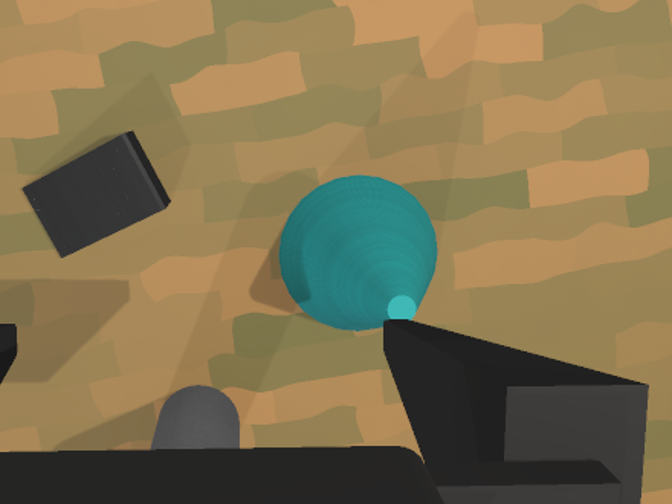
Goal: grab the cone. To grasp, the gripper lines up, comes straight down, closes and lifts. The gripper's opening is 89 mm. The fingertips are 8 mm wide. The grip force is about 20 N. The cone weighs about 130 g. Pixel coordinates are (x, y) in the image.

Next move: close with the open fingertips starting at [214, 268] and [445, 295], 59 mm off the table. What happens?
It's held firmly, and lifts cleanly.
